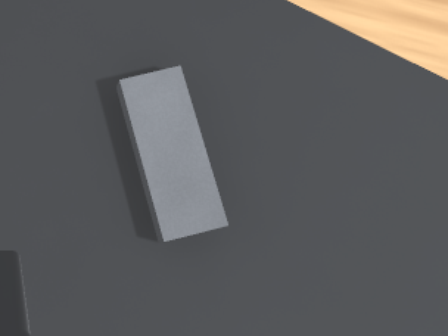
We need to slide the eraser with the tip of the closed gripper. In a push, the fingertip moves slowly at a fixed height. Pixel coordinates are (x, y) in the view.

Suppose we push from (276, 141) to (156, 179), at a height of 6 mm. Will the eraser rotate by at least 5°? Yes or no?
Yes
